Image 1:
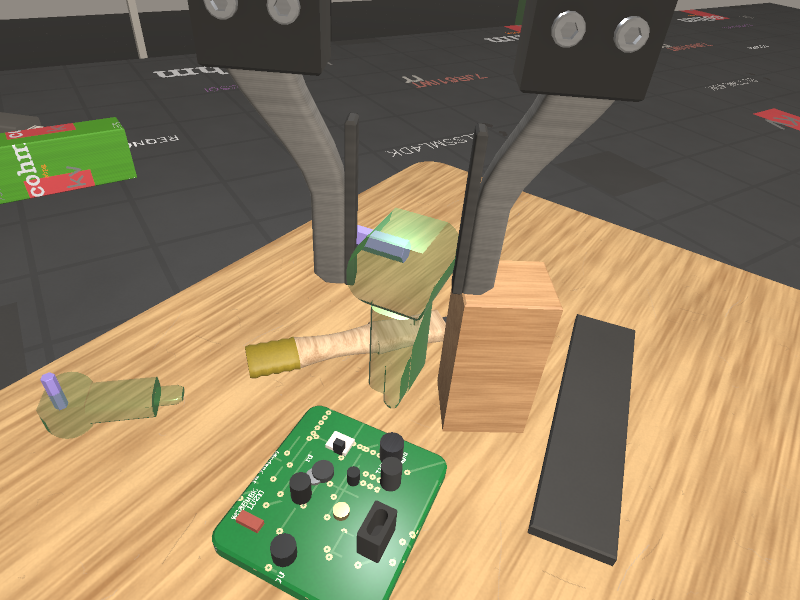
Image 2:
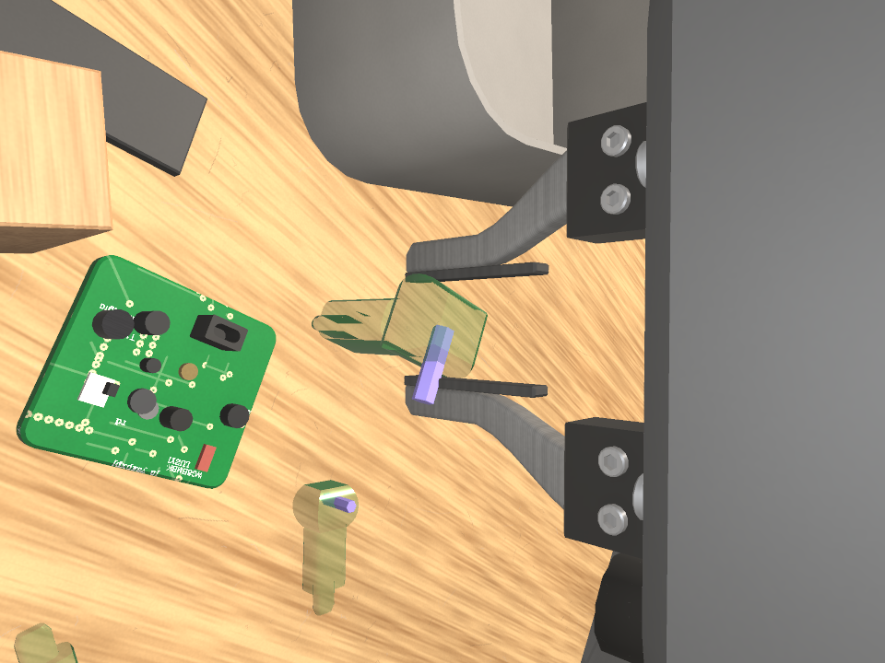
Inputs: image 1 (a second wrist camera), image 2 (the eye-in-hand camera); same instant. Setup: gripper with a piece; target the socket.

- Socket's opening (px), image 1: [377, 522]
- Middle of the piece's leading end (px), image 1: [395, 398]
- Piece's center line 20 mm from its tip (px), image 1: [400, 331]
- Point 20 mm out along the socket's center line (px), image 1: [380, 480]
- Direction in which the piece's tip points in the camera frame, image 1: [-0.06, 0.78, 0.62]
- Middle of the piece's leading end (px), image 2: [321, 326]
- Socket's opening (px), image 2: [227, 333]
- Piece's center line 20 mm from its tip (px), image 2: [378, 327]
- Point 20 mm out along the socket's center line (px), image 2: [263, 334]
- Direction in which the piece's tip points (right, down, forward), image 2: [-0.72, -0.01, 0.70]
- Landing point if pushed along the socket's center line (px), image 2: [220, 326]
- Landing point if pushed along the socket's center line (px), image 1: [385, 516]
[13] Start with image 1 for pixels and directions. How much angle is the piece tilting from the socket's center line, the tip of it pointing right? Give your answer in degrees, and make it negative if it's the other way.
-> 0
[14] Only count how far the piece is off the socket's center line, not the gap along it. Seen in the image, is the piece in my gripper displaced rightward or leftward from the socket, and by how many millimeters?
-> Rightward, 2.1 mm
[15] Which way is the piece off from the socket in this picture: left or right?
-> right
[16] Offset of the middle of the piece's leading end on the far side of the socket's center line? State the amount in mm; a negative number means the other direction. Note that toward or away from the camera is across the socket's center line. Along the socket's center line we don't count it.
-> +1.9
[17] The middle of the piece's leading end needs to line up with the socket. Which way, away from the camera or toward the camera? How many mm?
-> 1.9 mm toward
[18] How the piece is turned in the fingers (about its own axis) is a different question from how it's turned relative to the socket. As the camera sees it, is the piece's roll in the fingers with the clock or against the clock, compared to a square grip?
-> with the clock
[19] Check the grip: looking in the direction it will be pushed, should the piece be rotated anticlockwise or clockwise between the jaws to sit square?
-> It should be rotated anticlockwise between the jaws.
